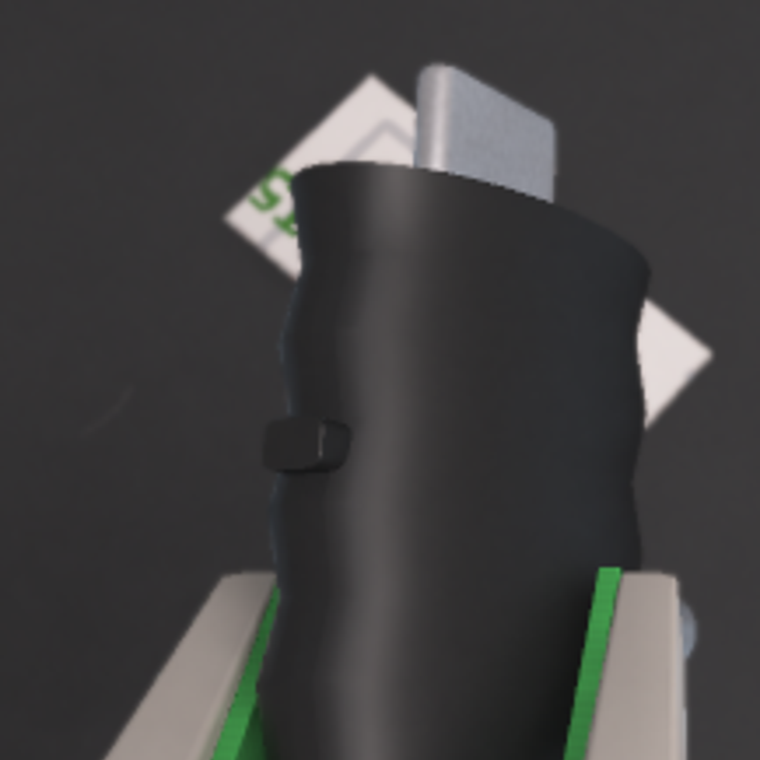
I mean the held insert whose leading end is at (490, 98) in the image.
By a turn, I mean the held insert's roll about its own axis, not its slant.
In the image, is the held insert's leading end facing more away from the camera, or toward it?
Away

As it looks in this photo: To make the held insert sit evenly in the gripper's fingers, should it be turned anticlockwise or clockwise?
Clockwise

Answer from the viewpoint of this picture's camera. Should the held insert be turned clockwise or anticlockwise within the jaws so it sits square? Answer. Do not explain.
Clockwise
